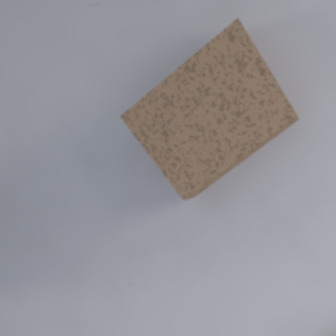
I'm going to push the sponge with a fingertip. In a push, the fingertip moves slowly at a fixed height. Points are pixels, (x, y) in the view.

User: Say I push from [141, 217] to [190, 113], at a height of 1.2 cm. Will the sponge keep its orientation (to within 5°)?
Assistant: No
